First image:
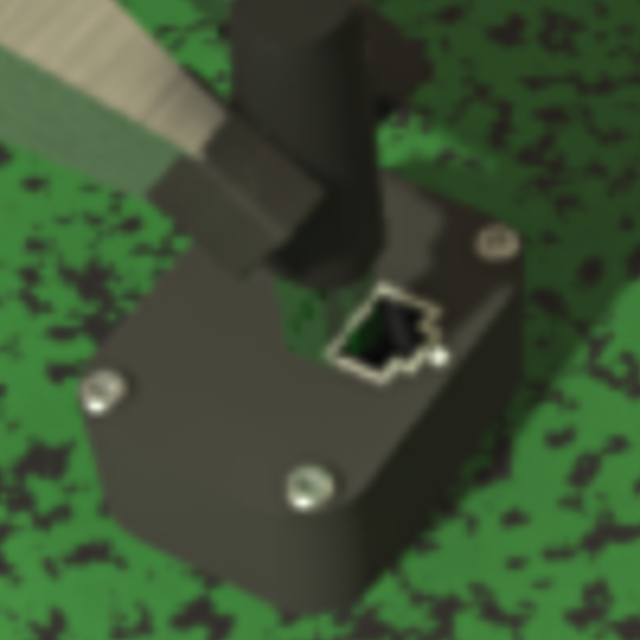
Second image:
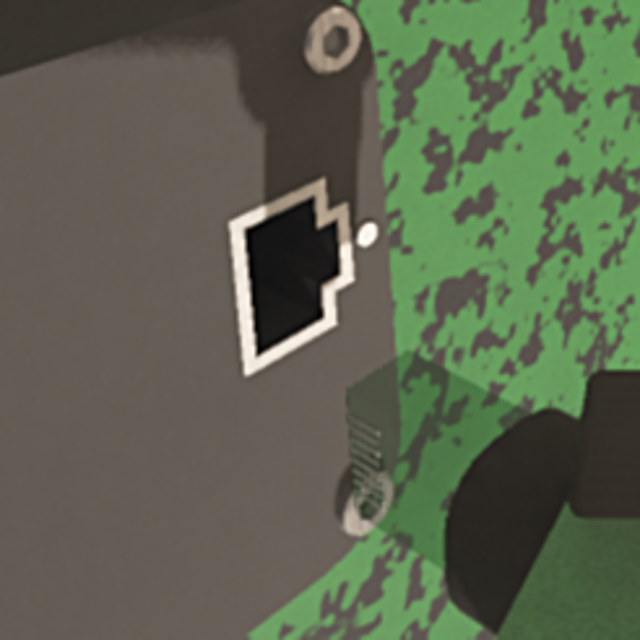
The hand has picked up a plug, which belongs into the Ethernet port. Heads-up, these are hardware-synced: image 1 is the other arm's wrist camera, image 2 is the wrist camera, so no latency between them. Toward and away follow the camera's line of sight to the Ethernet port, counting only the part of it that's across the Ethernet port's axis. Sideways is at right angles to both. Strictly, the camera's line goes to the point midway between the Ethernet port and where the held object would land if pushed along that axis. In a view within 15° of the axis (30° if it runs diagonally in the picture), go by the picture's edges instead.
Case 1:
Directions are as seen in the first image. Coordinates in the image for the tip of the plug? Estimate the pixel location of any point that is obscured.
(333,328)

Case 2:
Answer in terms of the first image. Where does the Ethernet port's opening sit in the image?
(382,333)

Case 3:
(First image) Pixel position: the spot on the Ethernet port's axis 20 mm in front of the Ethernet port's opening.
(373,229)

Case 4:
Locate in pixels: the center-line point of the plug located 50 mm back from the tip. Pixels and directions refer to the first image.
(296,29)

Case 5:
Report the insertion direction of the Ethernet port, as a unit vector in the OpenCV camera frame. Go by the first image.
[0.08, 0.51, 0.86]

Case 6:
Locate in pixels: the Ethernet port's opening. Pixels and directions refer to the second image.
(285,275)

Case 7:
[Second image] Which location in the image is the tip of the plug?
(380,429)

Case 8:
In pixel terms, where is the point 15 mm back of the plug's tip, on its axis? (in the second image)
(509,504)

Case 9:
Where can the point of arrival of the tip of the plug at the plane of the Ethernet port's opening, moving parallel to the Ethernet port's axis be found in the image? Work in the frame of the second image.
(294,380)

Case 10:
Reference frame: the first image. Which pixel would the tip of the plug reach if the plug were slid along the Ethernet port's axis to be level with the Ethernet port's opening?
(339,386)

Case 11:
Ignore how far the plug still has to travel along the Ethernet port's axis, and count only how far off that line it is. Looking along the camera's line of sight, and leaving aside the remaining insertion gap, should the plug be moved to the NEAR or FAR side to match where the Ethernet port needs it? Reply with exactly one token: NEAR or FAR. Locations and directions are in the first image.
FAR

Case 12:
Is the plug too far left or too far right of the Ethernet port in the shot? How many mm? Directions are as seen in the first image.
Left, 6 mm

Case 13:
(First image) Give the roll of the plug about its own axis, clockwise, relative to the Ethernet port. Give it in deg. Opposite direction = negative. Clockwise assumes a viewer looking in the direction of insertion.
0
